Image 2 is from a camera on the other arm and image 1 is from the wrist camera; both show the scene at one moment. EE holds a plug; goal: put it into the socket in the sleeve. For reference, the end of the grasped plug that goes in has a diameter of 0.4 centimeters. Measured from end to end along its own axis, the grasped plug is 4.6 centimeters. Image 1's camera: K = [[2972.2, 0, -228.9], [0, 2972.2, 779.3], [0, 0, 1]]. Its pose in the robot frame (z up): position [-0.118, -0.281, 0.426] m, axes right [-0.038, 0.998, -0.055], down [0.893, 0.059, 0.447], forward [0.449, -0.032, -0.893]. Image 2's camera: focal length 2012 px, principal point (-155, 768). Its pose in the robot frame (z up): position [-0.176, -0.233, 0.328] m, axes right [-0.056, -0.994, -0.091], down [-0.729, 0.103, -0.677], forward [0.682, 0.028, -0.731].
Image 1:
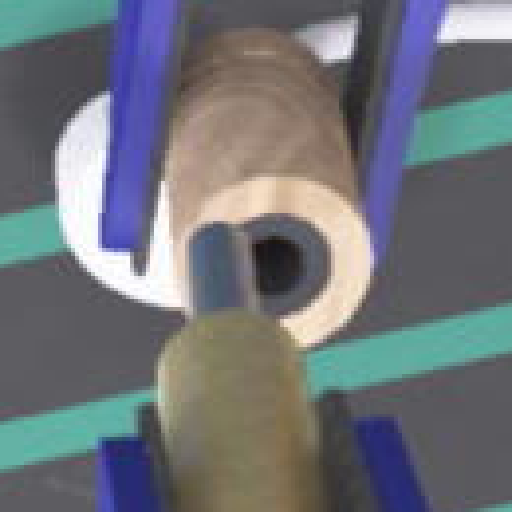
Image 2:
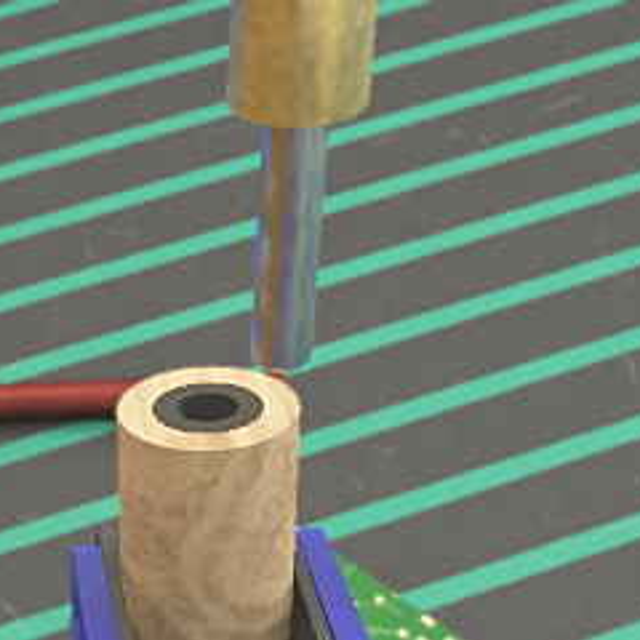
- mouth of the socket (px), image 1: (272, 266)
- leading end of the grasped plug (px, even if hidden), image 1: (217, 246)
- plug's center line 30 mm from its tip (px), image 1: (243, 477)
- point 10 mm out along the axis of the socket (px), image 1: (284, 342)
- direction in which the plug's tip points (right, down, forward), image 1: [0.08, -0.56, 0.82]
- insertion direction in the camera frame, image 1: [0.06, -0.60, 0.80]
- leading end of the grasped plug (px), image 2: (280, 363)
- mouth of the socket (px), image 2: (207, 407)
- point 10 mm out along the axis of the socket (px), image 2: (209, 272)
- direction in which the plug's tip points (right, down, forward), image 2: [0.08, 0.77, 0.63]
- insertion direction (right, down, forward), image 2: [0.10, 0.80, 0.60]
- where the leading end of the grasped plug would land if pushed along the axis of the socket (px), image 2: (278, 423)
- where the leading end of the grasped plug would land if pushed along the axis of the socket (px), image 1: (213, 214)
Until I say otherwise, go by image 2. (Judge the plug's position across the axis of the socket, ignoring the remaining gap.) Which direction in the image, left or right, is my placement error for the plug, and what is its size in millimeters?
Right, 4.8 mm
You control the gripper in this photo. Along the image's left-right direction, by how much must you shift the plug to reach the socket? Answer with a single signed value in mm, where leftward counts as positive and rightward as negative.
+4.8 mm
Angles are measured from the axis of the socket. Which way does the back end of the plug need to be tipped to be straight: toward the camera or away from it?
The back end needs to be tipped away from the camera.
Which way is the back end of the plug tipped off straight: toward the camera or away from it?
The back end is tipped toward the camera.
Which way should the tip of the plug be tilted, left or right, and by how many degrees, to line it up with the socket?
Right, 2 degrees
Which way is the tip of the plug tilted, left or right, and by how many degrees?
Left, 2 degrees
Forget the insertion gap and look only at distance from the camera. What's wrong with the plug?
Too close to the camera.
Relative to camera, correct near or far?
Far
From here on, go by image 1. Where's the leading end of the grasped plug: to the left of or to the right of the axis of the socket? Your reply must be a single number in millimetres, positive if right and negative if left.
-3.2
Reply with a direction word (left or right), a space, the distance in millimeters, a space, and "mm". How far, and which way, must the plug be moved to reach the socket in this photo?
right 3.2 mm
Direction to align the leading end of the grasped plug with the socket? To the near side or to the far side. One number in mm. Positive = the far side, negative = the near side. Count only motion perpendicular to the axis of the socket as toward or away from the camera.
4.4
